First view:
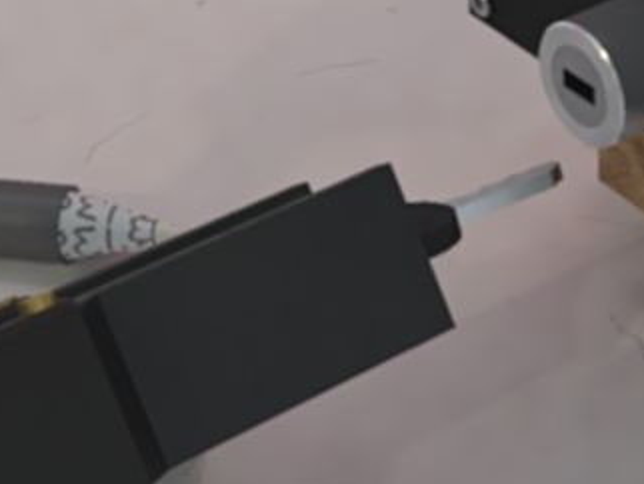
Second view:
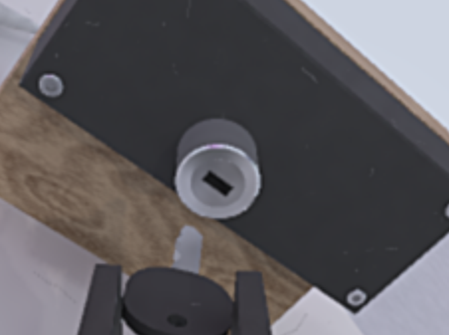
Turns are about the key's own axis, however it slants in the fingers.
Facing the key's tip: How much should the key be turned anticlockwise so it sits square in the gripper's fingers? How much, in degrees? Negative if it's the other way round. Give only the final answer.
-11
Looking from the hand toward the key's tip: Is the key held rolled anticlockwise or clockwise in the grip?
clockwise
